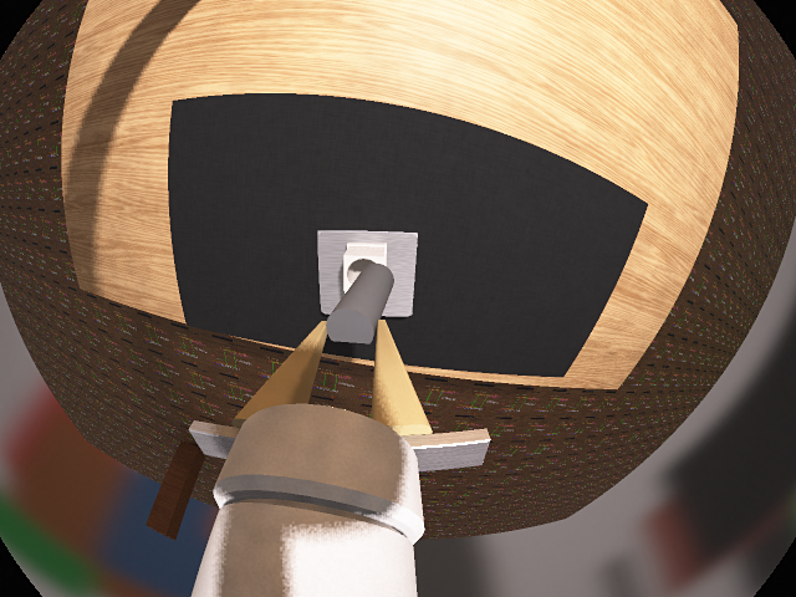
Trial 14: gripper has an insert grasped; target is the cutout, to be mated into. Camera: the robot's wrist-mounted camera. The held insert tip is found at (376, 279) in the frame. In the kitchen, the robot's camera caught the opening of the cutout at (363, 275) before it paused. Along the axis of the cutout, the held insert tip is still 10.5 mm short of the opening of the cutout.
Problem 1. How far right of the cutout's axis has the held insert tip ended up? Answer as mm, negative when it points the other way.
11.9
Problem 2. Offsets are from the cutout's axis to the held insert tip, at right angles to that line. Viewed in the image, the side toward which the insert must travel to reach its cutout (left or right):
Left
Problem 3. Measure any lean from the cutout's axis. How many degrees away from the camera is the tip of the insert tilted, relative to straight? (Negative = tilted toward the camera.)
-3.1°
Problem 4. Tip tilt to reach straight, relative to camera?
3.1° away from the camera.
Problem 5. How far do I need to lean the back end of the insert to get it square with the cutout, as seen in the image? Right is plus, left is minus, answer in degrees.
9.0°
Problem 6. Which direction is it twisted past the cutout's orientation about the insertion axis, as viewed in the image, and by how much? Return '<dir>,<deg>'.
counterclockwise,3.6
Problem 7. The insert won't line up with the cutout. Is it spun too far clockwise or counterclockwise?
It's spun 3.6° too far counterclockwise.
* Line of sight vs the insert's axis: 23.9°
